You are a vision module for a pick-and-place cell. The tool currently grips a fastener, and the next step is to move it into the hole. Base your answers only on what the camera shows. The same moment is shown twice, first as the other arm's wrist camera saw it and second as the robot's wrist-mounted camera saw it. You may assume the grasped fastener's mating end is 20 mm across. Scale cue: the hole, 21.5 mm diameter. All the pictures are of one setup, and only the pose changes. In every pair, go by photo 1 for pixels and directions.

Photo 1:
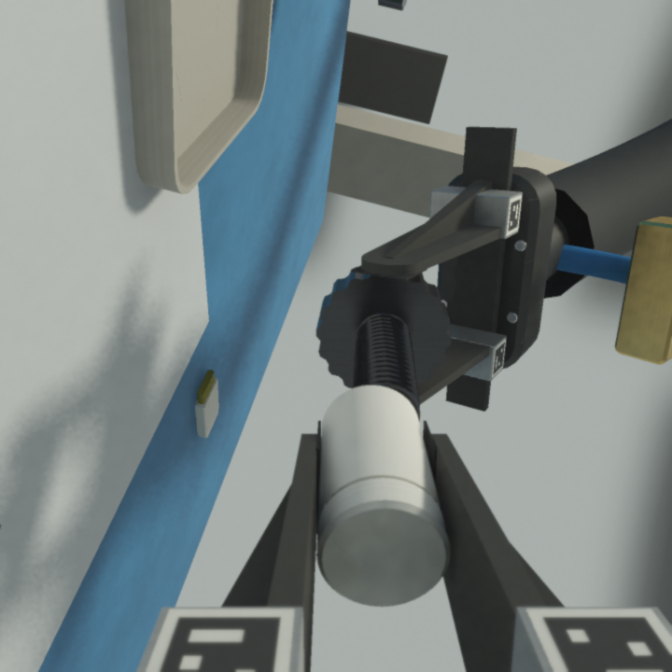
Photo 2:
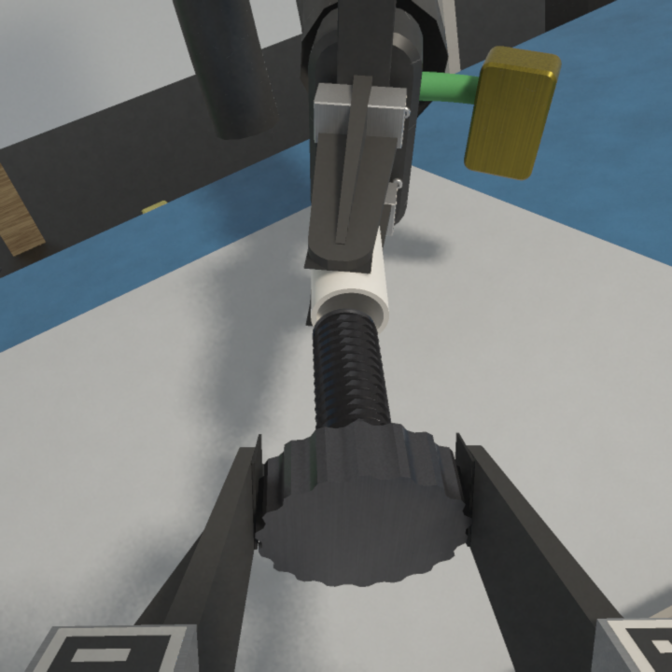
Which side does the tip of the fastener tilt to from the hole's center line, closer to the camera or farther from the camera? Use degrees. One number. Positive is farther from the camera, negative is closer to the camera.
2
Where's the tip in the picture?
(385, 416)
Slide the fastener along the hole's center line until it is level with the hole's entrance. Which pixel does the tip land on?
(388, 436)
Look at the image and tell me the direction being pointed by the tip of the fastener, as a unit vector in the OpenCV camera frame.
[-0.06, 0.40, -0.91]

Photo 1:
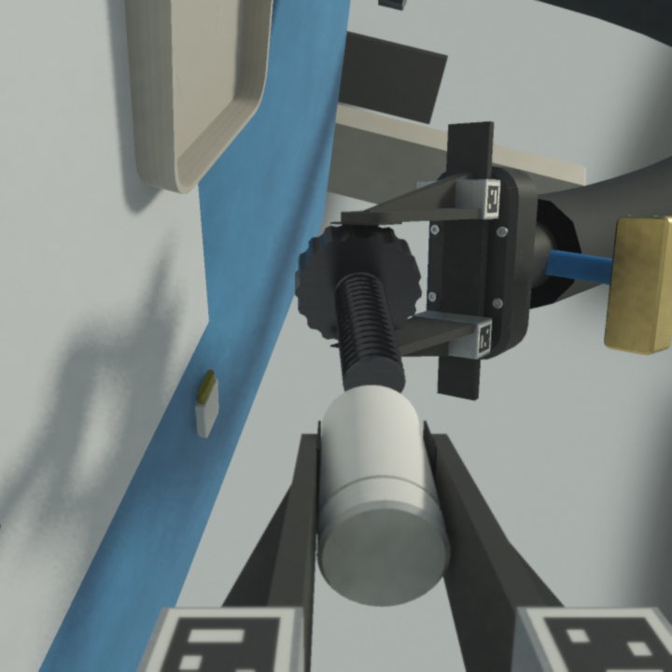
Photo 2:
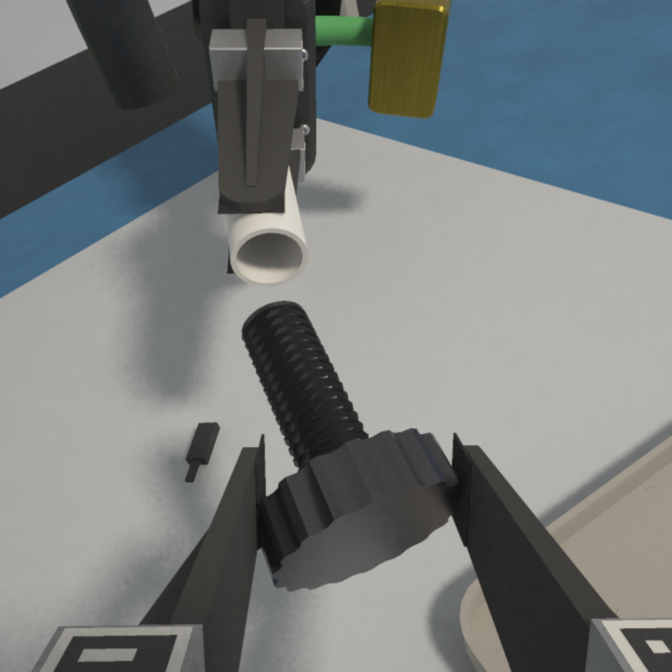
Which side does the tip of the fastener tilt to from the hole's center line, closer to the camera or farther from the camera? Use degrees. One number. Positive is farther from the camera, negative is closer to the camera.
13
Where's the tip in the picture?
(374, 384)
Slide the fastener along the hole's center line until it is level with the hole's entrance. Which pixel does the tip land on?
(381, 436)
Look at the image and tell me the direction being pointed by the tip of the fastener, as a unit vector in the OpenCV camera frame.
[0.06, 0.57, -0.82]

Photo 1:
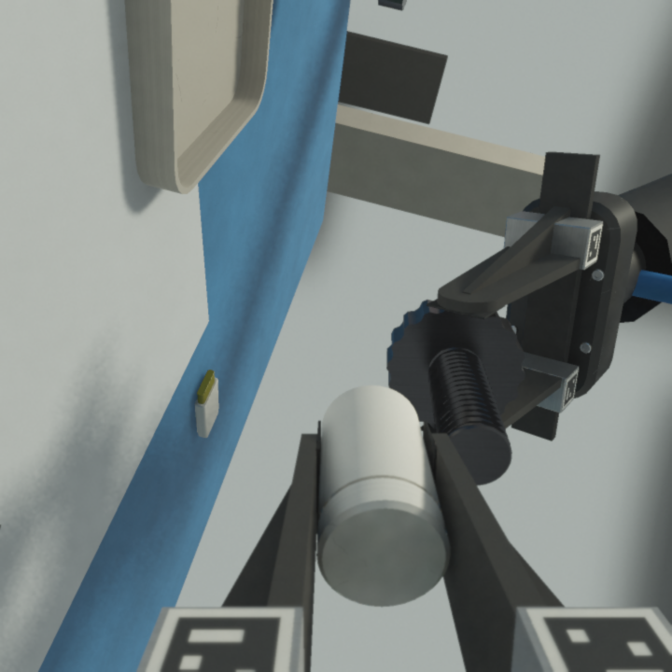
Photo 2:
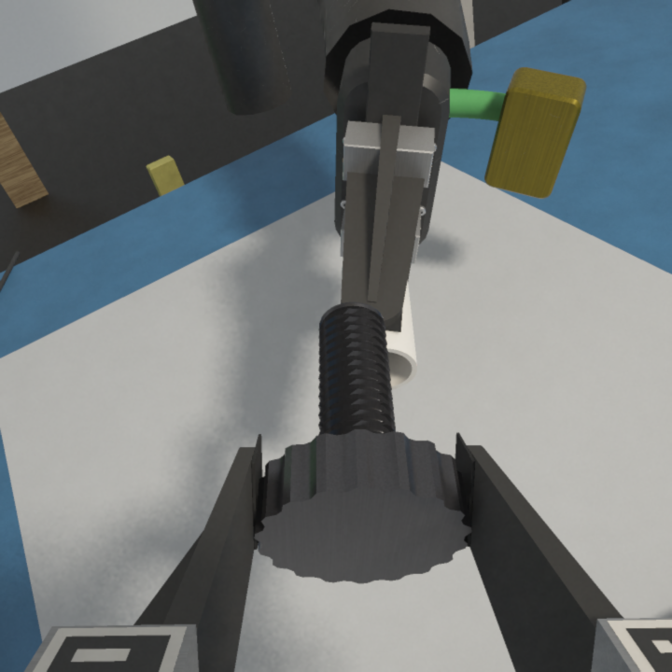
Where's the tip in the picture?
(476, 457)
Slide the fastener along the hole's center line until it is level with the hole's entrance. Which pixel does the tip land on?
(478, 464)
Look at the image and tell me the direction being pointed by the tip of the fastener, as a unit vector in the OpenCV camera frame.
[-0.08, 0.38, -0.92]
